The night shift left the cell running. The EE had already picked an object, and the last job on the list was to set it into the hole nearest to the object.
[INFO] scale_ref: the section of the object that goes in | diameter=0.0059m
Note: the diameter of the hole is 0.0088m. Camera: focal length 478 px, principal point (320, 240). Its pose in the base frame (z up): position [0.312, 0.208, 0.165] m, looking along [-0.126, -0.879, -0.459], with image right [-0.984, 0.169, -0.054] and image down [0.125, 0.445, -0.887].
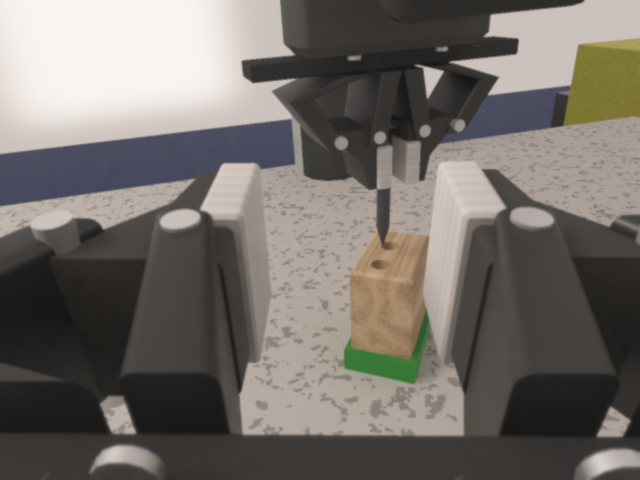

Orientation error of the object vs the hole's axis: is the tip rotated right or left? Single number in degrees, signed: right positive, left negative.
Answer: -1
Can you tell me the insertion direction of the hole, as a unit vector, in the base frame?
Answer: [0.00, 0.00, -1.00]
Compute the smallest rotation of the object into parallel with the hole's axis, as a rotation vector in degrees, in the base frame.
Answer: [1, 0, 0]
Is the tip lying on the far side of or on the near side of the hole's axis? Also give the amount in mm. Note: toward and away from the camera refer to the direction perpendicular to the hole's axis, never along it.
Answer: far side, 4.0 mm
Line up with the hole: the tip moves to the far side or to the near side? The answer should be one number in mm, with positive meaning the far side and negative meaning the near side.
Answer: -4.0
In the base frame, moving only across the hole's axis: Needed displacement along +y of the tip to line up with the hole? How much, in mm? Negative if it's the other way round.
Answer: 3.5
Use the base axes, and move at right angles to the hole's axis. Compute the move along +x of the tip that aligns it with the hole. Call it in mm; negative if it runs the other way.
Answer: 2.0
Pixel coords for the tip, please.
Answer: (382, 244)
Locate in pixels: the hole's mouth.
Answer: (380, 264)
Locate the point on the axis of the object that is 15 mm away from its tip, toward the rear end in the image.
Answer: (383, 214)
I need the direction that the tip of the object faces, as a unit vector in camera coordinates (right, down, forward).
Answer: [0.04, 0.88, 0.48]
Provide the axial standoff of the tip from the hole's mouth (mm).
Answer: 8.3 mm
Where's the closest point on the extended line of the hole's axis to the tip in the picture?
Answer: (380, 248)
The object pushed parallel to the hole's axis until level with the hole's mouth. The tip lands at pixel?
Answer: (382, 260)
